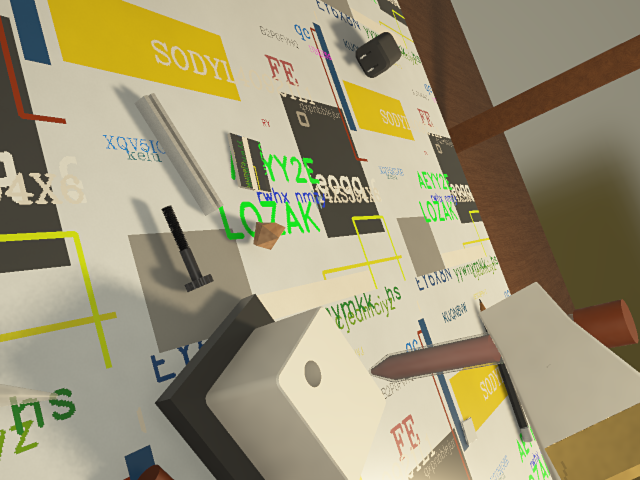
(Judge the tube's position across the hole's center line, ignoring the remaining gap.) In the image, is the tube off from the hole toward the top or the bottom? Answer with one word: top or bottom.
bottom
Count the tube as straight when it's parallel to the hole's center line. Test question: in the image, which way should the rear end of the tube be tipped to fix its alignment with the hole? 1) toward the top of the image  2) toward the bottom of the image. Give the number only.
1
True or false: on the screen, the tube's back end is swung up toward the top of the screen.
False
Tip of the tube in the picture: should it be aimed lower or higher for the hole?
lower
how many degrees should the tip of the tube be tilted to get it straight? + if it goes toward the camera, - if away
+2°
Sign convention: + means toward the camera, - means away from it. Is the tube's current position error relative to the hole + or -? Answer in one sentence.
The error is +.
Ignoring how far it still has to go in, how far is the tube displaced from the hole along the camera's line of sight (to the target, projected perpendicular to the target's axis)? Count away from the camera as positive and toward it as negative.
-3 mm
